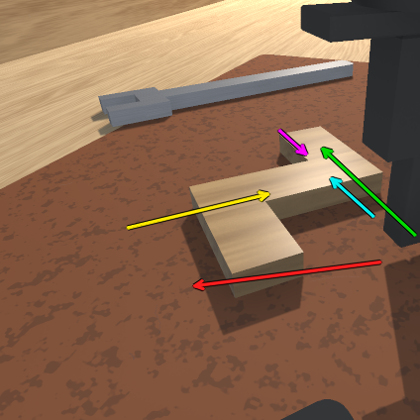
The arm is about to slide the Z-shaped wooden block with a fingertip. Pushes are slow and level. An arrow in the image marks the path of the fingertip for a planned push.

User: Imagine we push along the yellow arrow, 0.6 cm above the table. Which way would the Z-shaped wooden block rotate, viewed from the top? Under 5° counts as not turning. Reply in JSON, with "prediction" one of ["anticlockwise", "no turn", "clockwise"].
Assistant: {"prediction": "no turn"}

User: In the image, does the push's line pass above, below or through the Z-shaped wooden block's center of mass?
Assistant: Through it

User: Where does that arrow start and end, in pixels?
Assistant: From (128, 227) to (267, 194)
